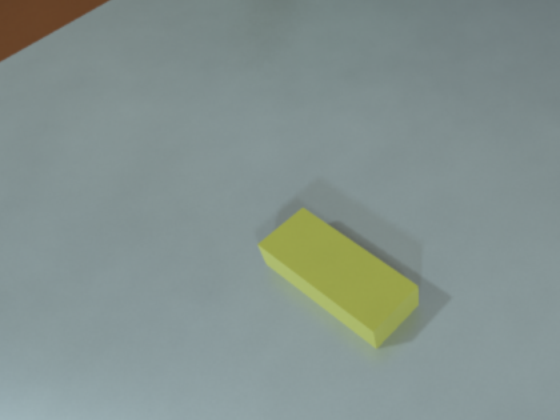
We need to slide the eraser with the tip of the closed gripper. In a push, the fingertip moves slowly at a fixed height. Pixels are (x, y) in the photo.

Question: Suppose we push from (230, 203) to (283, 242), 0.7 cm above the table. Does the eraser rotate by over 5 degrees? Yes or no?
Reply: No
